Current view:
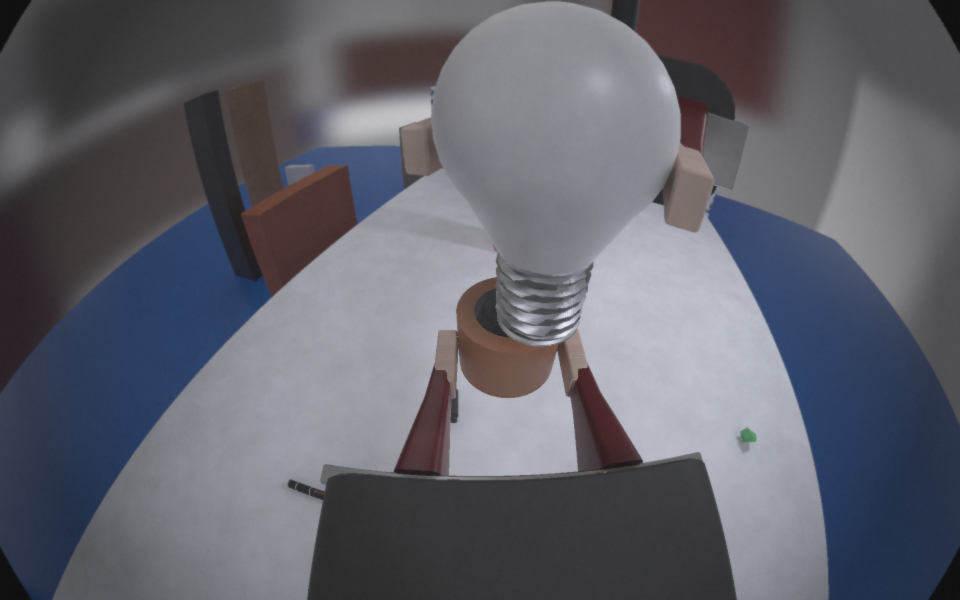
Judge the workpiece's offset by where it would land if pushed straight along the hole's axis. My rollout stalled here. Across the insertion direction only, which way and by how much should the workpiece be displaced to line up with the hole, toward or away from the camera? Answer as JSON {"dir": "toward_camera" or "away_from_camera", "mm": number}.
{"dir": "away_from_camera", "mm": 15}
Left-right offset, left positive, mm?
-9 mm
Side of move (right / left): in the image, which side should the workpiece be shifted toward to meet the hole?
Left
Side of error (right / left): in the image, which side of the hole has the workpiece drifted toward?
Right
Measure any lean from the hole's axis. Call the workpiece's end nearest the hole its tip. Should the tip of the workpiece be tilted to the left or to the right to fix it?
The tip should be tilted to the left.
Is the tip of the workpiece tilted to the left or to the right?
The tip is tilted to the right.
